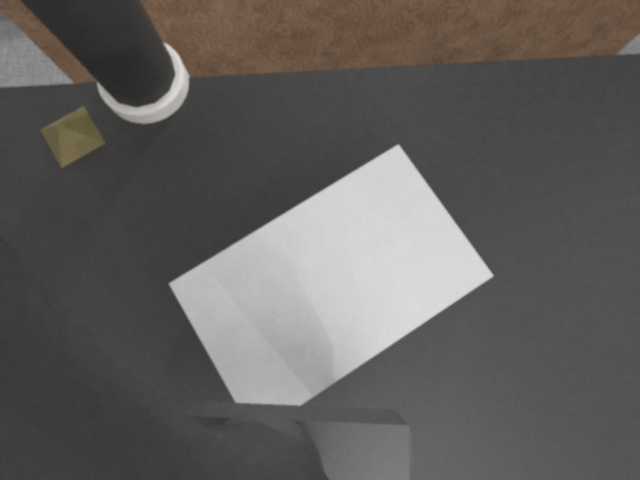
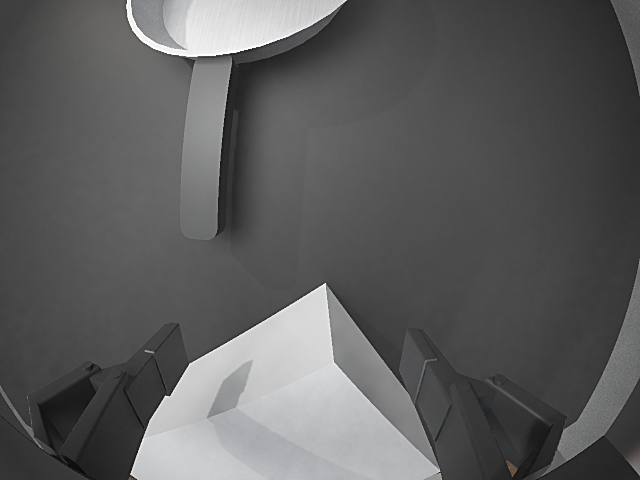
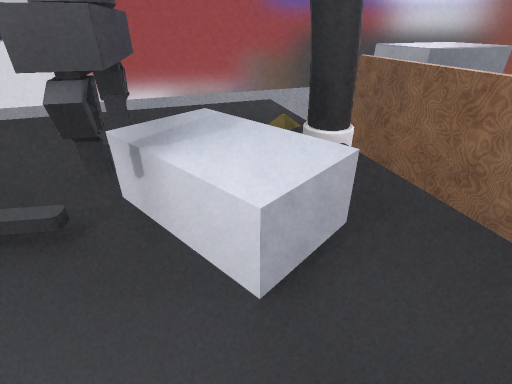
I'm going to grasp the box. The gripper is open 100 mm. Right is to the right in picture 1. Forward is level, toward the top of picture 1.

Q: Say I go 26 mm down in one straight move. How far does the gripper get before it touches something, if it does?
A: All the way
